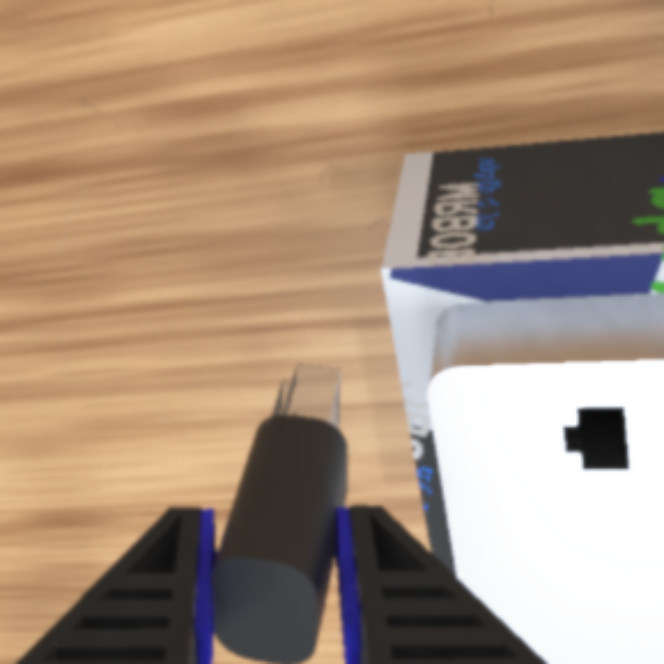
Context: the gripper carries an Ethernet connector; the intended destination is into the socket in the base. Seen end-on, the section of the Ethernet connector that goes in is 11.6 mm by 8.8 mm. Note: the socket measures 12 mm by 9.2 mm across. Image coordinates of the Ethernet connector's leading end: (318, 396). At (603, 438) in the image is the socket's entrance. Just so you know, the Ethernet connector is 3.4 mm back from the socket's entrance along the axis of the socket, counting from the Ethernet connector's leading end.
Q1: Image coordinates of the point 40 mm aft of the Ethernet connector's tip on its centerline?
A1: (266, 601)
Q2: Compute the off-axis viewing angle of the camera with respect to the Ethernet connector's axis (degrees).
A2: 38.4 deg
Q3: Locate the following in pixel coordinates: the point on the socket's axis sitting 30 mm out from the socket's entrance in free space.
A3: (620, 596)
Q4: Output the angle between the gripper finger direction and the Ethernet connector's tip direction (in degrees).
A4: 11.9 deg
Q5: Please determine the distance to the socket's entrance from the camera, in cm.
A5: 17.9 cm
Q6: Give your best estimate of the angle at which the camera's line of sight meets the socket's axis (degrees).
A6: 38.8 deg
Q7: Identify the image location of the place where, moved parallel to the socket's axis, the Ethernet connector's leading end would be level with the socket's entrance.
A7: (322, 382)
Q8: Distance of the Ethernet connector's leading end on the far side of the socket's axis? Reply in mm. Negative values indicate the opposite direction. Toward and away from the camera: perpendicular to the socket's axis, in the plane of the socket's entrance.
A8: -4.1
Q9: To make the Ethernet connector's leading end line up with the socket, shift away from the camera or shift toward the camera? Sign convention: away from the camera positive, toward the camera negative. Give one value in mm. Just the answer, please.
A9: +4.1
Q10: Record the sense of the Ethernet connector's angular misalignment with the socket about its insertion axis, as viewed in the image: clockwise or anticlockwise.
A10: clockwise
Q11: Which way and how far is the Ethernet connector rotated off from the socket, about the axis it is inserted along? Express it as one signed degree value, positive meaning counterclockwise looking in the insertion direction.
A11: -10.3°
